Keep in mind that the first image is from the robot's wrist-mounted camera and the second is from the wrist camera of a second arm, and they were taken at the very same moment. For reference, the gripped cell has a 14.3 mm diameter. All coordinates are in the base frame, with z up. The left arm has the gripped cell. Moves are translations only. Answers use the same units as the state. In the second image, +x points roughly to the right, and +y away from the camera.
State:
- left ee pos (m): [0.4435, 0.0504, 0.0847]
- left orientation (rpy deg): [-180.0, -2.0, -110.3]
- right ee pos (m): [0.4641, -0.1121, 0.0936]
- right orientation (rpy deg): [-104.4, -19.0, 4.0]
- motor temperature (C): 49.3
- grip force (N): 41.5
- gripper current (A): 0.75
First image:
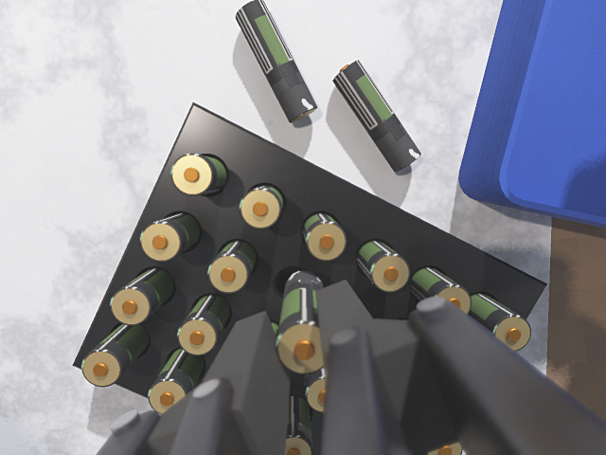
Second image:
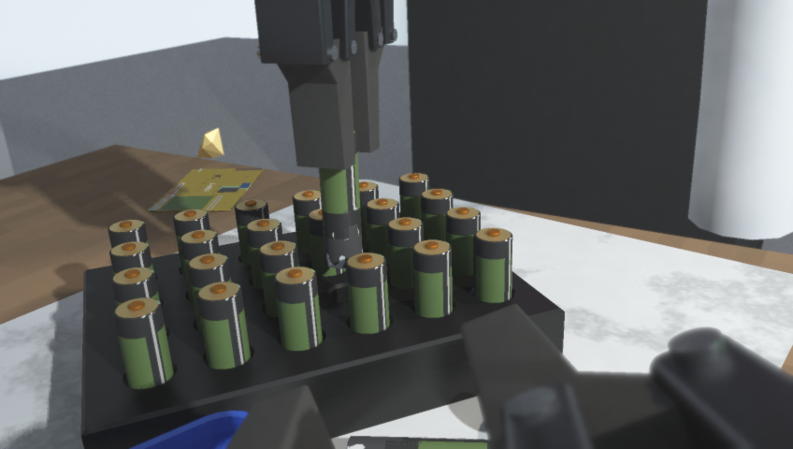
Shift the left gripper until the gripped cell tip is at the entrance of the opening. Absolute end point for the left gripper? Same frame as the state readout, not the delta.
[0.4436, 0.0556, 0.0690]
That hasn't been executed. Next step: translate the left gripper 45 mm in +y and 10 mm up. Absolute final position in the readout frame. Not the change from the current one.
[0.4435, 0.0954, 0.0947]
